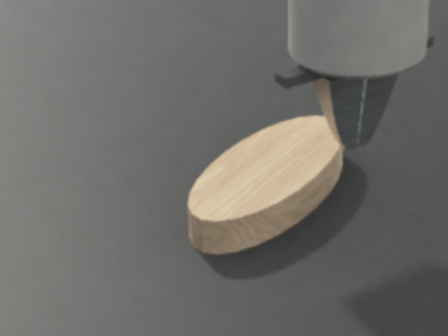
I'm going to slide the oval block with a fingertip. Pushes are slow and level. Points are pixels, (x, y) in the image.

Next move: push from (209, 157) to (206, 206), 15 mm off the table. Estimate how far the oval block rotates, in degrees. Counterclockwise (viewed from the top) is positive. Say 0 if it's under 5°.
16
